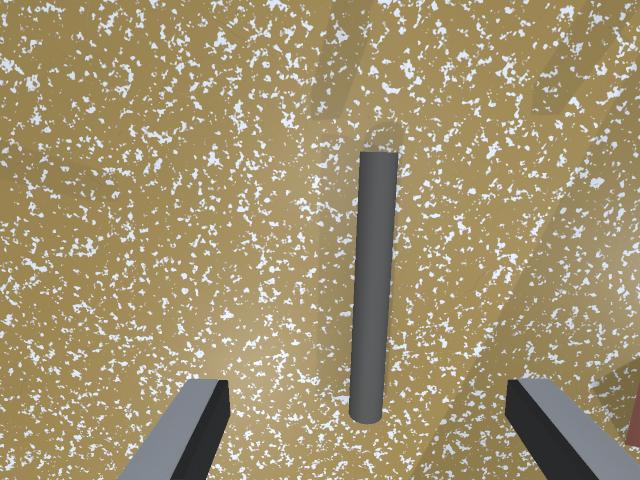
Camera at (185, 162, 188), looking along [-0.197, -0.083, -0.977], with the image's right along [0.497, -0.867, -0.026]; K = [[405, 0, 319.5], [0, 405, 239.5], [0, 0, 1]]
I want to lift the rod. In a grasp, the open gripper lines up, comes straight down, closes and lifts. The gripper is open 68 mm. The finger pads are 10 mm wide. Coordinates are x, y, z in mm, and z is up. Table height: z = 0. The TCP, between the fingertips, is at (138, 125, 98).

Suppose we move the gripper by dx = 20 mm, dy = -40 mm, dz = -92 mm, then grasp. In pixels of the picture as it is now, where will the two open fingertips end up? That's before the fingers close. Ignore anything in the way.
(371, 288) and (518, 287)

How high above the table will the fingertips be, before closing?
6 mm

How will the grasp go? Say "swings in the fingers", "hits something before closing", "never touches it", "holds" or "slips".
hits something before closing

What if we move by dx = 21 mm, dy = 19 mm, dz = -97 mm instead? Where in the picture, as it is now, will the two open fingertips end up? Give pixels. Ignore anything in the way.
(264, 221) and (409, 219)

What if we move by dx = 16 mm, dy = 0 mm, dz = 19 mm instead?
(243, 391) and (598, 391)

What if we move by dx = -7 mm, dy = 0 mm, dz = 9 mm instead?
(206, 444) and (503, 444)

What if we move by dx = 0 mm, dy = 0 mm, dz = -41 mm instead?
(258, 327) and (455, 326)

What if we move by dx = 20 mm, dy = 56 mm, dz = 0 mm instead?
(52, 219) and (350, 215)

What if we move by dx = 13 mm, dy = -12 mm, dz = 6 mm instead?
(293, 394) and (593, 393)
